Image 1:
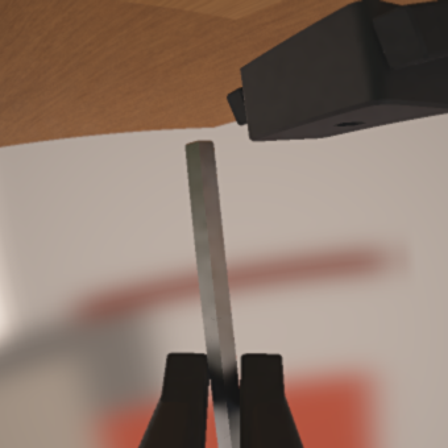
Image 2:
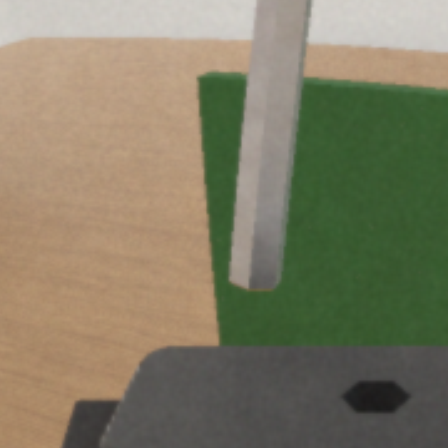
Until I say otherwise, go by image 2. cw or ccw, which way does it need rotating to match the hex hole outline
cw
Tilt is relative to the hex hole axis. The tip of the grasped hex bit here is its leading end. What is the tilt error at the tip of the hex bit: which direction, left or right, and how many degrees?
Left, 8°
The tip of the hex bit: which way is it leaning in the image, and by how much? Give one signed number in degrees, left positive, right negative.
8°
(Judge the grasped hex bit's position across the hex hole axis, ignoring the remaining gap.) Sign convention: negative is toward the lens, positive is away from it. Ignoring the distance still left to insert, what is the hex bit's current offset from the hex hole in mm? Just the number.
25.2
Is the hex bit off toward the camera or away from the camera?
away from the camera
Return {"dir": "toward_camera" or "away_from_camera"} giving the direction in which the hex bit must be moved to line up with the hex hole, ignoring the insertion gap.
{"dir": "toward_camera"}
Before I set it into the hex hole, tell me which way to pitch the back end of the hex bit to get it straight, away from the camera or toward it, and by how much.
Toward the camera by 4°
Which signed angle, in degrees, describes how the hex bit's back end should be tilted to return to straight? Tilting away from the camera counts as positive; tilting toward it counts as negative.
-4°
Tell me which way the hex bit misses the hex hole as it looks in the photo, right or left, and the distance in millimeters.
Left, 11.2 millimeters
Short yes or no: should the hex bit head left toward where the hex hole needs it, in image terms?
No
